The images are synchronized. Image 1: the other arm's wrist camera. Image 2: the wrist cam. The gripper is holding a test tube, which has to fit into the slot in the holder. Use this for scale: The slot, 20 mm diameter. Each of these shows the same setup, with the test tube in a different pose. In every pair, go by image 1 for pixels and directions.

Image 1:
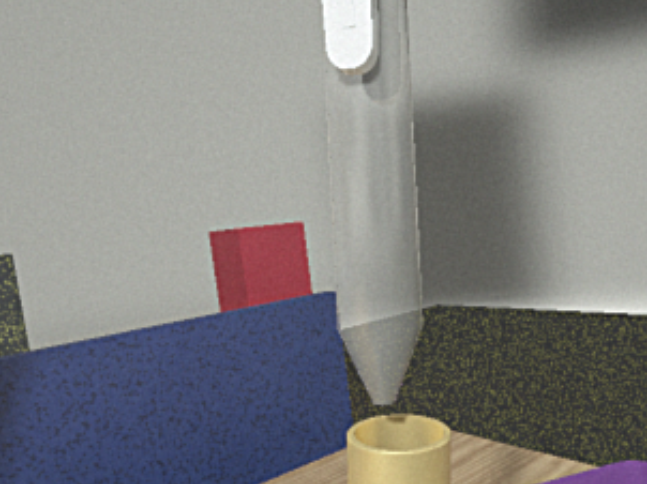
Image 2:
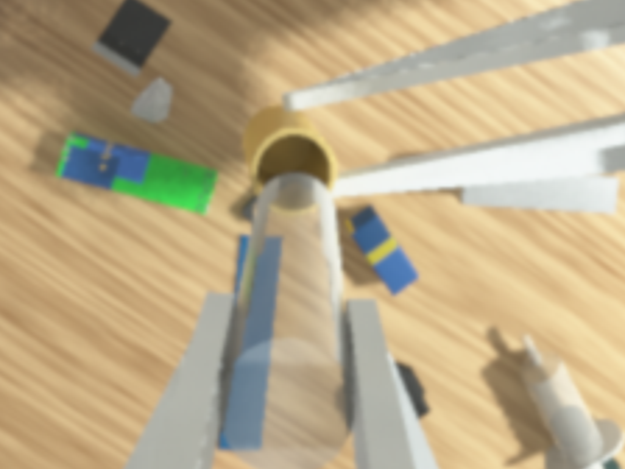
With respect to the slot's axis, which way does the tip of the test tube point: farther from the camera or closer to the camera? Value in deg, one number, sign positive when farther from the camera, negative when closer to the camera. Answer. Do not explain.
-7

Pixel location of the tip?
(384, 403)

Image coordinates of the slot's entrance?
(399, 431)

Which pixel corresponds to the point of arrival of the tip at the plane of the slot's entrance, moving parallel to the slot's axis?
(384, 430)

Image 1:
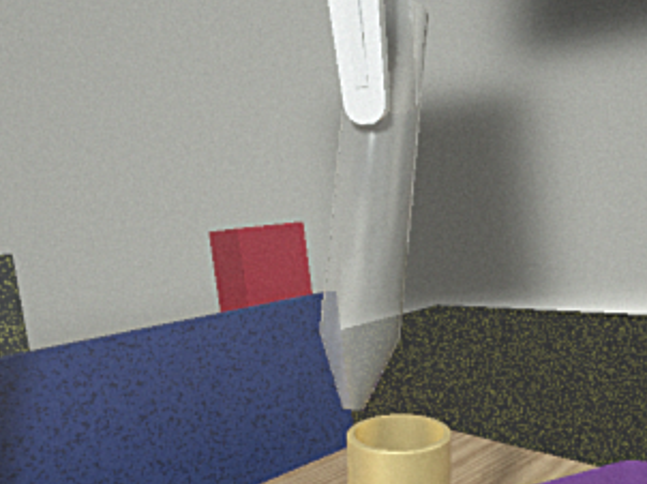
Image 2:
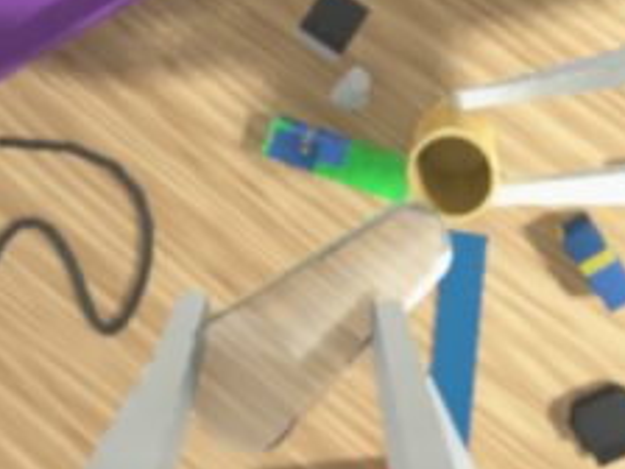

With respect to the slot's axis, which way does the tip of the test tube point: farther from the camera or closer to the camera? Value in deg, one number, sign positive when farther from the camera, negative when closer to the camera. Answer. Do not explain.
-13

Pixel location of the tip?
(353, 408)

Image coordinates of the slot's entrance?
(399, 431)

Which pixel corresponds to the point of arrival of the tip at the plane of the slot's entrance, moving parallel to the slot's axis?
(353, 420)

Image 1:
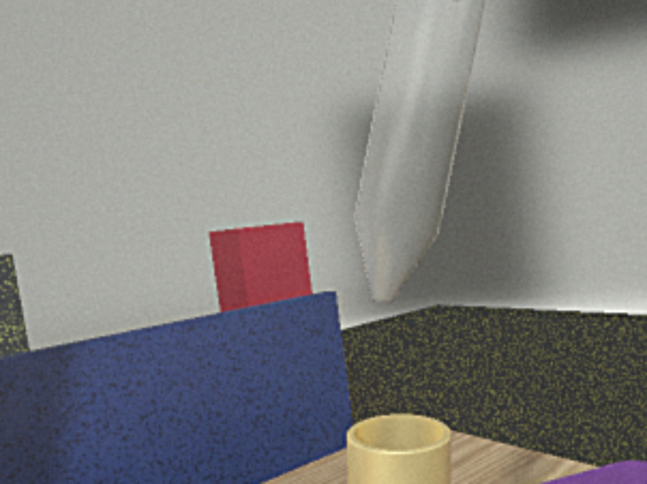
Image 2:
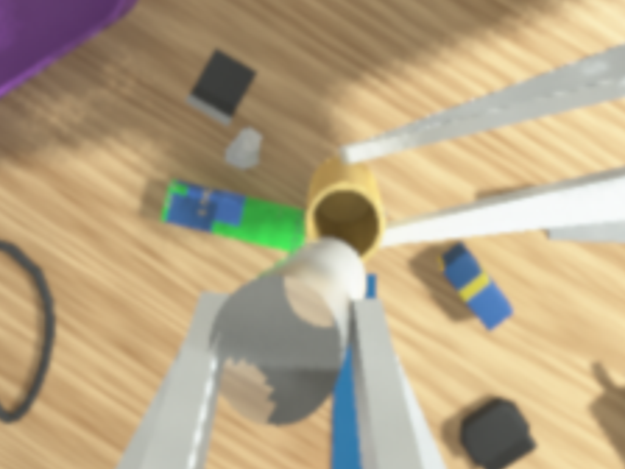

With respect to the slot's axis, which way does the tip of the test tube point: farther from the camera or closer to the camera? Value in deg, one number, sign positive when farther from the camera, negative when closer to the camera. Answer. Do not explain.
-1

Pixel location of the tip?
(381, 300)

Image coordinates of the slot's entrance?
(399, 431)

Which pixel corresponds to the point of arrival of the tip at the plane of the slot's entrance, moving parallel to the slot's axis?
(383, 423)

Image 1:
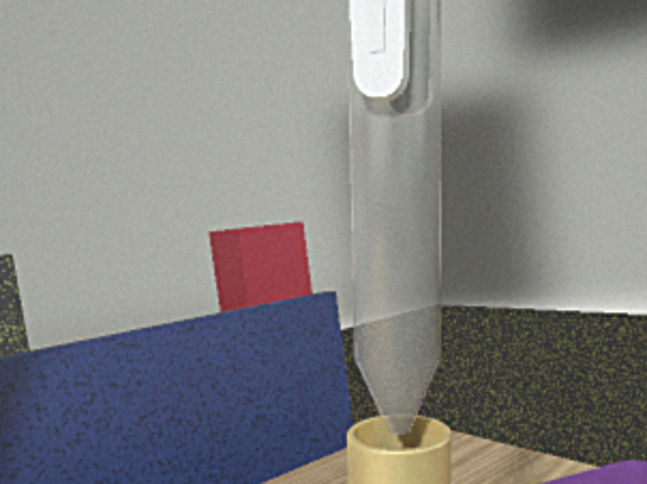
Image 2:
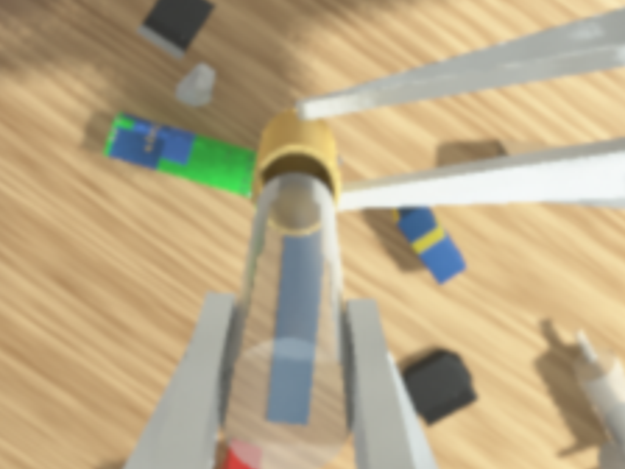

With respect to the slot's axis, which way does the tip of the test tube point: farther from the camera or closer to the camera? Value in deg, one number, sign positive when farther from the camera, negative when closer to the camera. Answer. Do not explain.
0

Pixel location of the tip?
(399, 430)

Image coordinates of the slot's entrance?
(399, 431)

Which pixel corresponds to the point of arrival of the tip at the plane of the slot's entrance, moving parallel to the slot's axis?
(399, 431)
